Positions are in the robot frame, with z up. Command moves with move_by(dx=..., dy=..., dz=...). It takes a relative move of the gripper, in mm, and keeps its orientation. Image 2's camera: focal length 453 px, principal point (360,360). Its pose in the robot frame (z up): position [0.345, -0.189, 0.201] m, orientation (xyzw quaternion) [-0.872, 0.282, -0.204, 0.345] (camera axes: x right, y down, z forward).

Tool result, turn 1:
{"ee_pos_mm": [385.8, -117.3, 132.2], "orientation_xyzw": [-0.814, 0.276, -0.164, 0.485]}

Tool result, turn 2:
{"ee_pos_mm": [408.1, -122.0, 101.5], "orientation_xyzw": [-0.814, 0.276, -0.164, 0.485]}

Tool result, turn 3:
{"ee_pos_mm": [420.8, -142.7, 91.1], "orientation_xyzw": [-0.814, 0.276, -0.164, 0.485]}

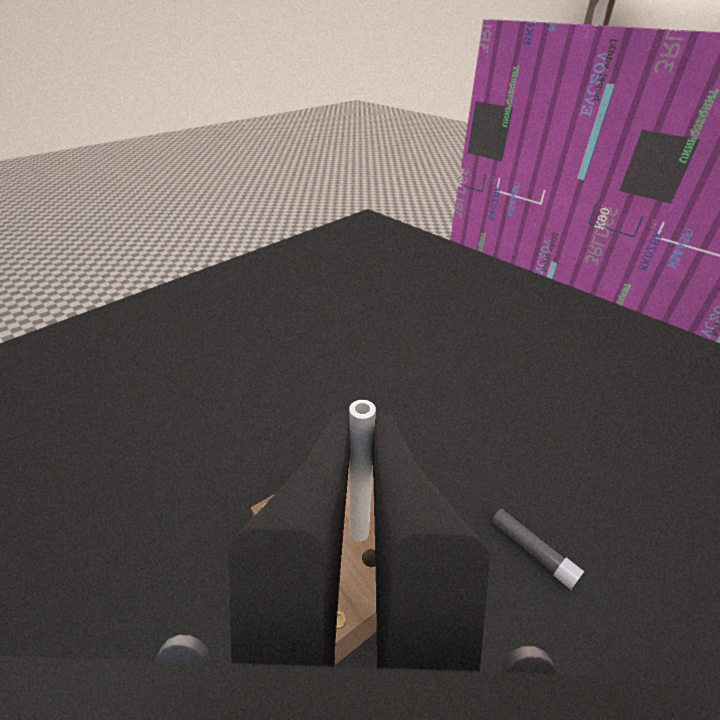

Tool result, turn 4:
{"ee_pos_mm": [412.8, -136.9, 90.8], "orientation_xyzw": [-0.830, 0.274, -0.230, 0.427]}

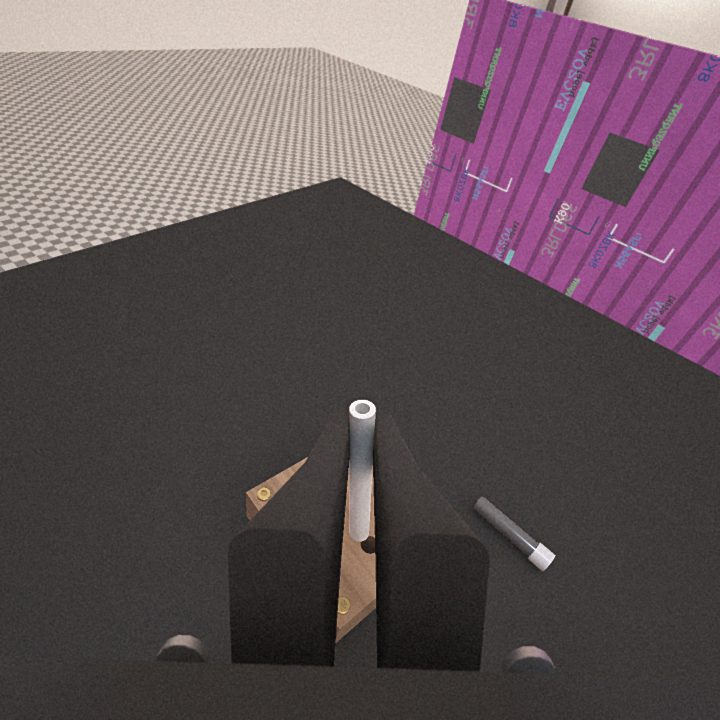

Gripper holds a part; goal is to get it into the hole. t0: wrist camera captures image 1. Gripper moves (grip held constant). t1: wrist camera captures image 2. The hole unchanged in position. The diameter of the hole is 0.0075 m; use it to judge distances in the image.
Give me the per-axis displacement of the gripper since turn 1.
[27.0, -19.6, -41.4]
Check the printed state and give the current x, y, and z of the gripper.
[412.8, -136.9, 90.8]
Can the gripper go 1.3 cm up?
move_by(dx=0.0, dy=0.0, dz=13.0)
